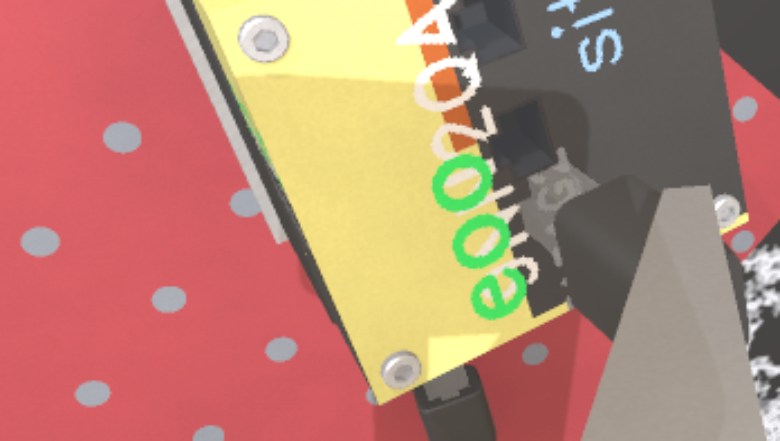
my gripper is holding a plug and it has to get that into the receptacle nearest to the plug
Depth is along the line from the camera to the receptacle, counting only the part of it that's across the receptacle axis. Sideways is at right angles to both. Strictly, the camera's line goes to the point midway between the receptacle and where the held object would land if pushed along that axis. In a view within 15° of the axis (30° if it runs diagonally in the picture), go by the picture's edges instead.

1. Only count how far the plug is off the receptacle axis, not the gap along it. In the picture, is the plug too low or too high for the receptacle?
It's too low in the picture.
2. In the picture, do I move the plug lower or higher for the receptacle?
Move it higher in the picture.
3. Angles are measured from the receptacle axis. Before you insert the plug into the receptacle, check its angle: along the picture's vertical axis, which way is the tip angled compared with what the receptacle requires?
Down
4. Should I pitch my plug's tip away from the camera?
Yes.
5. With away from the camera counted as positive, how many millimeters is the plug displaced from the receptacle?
-2.5 mm
